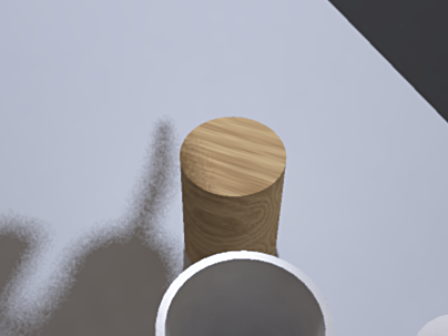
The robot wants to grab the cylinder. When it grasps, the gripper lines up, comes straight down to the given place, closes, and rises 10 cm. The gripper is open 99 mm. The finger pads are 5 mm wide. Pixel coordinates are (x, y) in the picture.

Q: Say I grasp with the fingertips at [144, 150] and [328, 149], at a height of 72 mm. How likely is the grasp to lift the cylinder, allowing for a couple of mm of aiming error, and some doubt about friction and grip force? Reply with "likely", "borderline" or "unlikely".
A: likely
